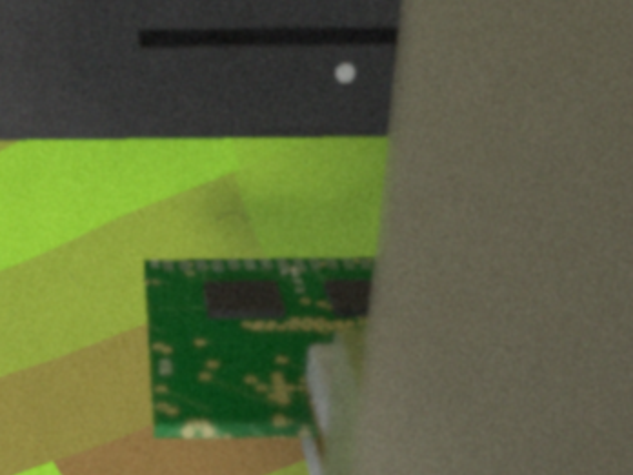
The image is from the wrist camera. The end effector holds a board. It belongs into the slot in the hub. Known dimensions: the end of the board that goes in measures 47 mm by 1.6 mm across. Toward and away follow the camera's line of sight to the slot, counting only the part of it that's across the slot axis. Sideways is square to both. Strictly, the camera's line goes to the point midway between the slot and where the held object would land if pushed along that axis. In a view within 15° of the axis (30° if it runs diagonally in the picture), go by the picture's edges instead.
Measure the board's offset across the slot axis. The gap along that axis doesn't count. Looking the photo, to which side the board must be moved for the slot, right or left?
Right
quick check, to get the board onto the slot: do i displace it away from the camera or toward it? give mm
toward the camera, 22.8 mm
